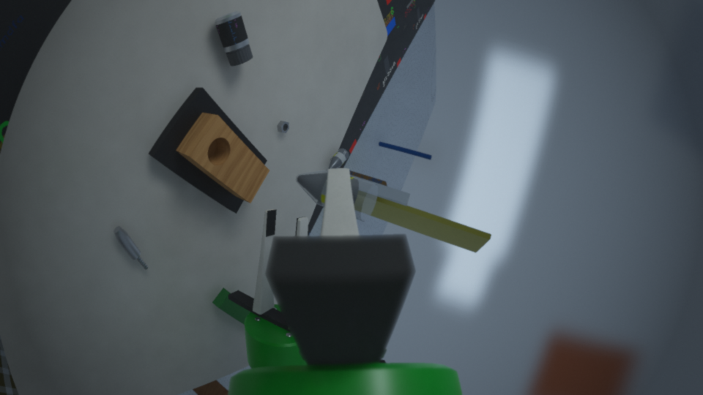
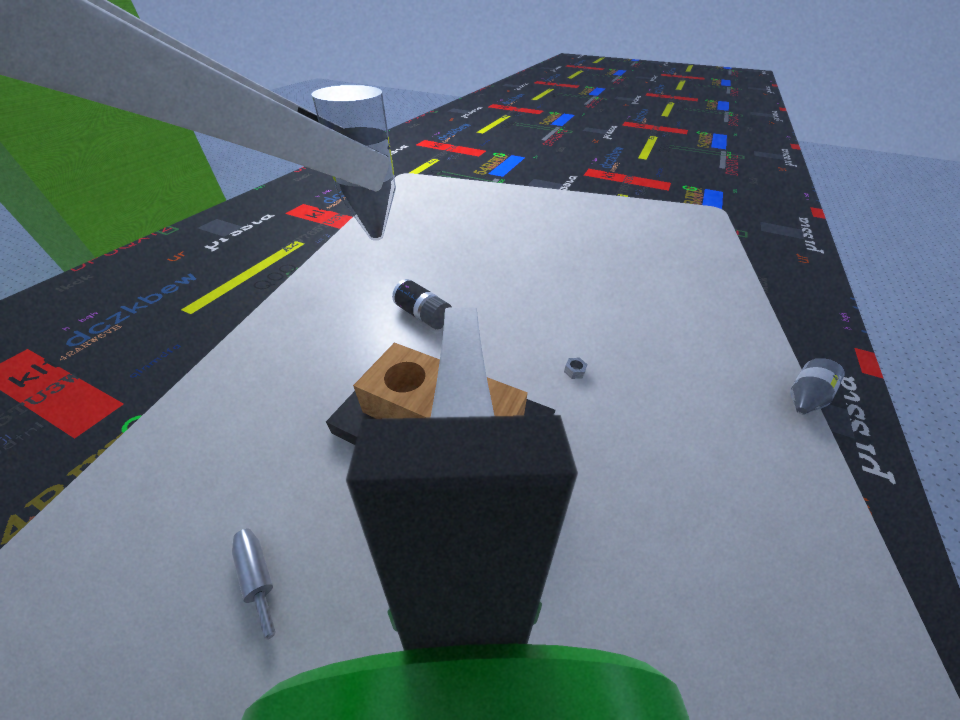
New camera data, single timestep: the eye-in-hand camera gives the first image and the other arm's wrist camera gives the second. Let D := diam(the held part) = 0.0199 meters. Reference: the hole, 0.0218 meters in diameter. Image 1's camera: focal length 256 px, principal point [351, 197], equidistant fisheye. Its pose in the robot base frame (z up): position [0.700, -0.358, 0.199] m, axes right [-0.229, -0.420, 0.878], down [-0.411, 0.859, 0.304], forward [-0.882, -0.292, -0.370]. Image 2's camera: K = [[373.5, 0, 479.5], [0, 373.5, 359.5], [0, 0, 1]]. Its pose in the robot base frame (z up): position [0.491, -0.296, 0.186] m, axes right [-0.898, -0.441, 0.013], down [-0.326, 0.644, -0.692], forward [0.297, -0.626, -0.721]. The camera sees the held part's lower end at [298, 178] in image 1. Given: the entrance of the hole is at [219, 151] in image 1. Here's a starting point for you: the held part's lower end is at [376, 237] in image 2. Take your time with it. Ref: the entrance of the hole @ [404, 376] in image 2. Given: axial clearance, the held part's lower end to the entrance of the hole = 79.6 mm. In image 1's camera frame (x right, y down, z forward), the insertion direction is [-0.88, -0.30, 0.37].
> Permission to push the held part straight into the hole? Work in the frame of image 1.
Yes. It's lined up and straight, so slide it straight in.
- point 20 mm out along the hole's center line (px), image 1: [234, 156]
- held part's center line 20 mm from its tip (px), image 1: [327, 188]
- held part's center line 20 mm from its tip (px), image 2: [365, 182]
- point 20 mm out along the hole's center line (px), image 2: [399, 349]
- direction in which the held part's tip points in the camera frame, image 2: [-0.01, 0.69, 0.72]
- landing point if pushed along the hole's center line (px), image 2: [404, 376]
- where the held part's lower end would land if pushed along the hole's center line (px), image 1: [219, 151]
